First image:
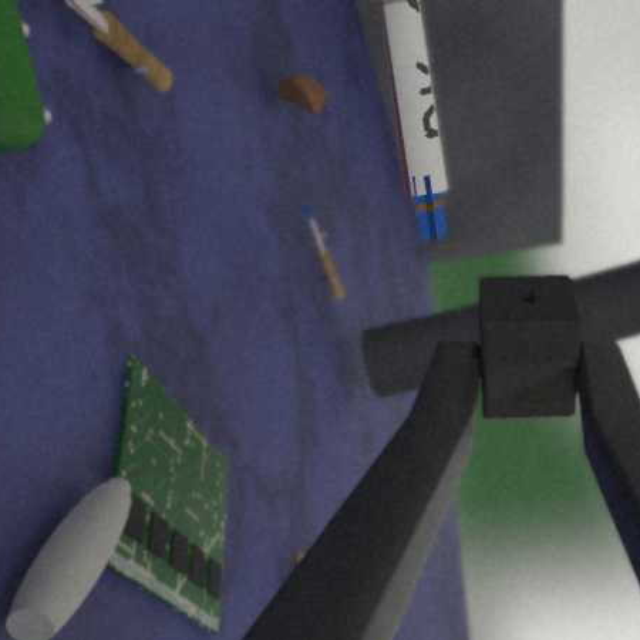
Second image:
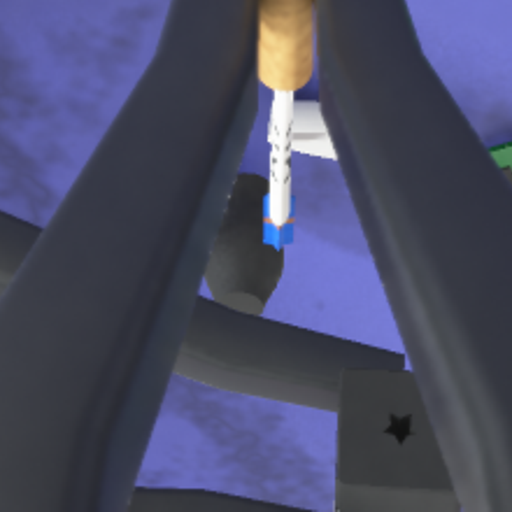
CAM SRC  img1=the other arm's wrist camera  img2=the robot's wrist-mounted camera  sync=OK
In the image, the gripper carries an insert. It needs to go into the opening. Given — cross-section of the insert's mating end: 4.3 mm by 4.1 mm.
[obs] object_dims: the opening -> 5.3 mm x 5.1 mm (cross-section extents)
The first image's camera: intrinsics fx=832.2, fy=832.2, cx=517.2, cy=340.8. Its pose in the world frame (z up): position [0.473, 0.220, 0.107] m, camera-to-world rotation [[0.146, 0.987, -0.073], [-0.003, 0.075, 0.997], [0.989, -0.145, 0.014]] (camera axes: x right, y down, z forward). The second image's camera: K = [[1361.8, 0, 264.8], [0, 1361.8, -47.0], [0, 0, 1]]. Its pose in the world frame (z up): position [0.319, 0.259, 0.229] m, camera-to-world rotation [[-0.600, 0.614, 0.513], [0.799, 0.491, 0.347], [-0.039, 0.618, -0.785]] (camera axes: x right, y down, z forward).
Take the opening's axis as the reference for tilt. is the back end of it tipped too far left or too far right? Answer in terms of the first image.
left
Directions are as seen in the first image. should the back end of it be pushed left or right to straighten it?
right
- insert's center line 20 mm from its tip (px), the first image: [415, 110]
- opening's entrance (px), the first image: [527, 297]
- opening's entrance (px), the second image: [400, 427]
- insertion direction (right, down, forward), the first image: [-0.01, 0.84, 0.54]
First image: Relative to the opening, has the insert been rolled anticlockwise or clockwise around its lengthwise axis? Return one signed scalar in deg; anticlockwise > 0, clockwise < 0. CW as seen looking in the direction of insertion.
4
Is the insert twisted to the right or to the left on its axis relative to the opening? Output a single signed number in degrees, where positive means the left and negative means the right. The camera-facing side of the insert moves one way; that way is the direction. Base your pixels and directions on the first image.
-4
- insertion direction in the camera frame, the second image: [0.02, 0.71, 0.71]
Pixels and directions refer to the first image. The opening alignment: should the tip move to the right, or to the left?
right
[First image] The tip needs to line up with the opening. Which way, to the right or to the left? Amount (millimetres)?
16.3 mm right
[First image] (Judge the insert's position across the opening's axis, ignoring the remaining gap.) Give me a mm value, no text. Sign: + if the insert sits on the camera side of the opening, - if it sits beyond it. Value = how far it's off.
19.3
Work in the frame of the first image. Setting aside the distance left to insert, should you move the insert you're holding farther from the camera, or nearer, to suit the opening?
Farther
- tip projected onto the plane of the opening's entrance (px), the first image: [439, 354]
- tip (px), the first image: [432, 235]
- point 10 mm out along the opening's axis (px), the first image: [528, 250]
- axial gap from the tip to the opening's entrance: 22.6 mm
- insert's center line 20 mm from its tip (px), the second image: [281, 147]
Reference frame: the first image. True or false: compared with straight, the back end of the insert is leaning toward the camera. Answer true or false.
false
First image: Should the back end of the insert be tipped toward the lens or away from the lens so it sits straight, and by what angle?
Toward the lens, 2°
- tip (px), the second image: [278, 239]
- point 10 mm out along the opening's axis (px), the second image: [404, 395]
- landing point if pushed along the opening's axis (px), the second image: [279, 319]
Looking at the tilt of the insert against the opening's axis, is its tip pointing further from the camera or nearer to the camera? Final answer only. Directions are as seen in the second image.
nearer
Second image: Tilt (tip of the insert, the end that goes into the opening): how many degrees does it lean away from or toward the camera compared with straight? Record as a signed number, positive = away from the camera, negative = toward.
-5°
